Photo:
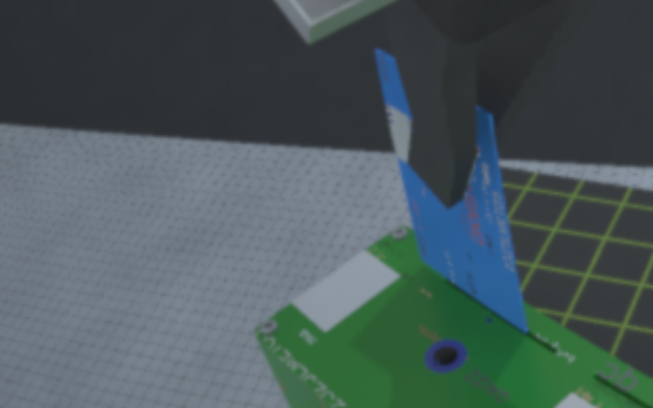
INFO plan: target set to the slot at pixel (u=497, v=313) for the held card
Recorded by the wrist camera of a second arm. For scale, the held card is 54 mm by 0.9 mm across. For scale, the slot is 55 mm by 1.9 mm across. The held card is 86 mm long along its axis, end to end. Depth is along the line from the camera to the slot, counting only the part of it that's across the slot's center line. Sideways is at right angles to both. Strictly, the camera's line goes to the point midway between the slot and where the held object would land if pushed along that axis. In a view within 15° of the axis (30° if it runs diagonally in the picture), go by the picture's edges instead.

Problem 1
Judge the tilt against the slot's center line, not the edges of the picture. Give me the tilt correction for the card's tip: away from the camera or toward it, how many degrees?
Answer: Toward the camera, 2°

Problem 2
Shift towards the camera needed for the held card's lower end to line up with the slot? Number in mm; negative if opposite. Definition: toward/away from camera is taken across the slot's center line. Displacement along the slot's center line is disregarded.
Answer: 10.5
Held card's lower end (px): (472, 294)
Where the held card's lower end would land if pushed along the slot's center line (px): (472, 297)
